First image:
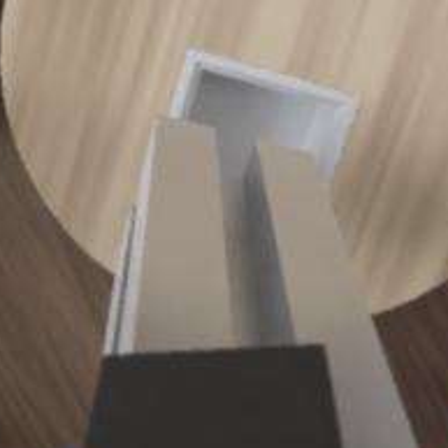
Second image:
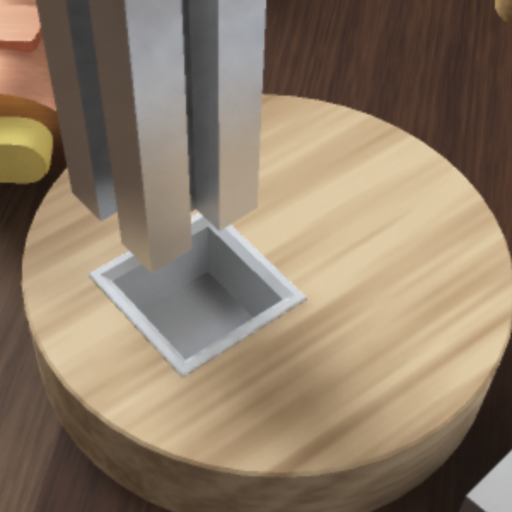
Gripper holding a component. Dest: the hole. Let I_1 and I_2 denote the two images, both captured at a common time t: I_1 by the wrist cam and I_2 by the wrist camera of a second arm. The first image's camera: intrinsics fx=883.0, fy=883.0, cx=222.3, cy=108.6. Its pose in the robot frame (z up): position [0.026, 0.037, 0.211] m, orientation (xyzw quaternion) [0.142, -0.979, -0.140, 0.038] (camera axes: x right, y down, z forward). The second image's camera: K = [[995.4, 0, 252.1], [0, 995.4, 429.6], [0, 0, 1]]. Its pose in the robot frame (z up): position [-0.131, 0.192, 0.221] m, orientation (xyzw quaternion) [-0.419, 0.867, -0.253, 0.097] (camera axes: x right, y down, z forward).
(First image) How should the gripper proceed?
Tilt the component's tail end 2.1° toward the camera, pivoting on its tip. Move the component 8 mm right. Then push it straight in.
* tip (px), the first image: (213, 204)
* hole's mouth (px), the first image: (249, 155)
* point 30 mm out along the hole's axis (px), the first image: (259, 209)
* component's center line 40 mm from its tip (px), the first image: (221, 318)
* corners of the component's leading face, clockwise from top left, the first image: (157, 113), (312, 152), (266, 288), (118, 254)
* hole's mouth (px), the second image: (197, 285)
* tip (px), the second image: (164, 200)
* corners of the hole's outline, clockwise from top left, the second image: (111, 275), (208, 221), (283, 294), (185, 355)
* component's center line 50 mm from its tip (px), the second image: (150, 11)
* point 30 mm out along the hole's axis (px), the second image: (197, 197)
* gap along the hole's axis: 25 mm
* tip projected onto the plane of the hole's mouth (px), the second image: (167, 272)
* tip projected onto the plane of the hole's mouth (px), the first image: (211, 159)
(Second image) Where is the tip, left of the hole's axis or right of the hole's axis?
left
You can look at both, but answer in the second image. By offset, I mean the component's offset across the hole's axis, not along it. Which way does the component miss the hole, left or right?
left
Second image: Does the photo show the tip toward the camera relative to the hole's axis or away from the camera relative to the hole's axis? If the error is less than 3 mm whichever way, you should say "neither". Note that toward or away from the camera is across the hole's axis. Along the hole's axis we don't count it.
away
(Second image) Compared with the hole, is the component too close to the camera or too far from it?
Too far
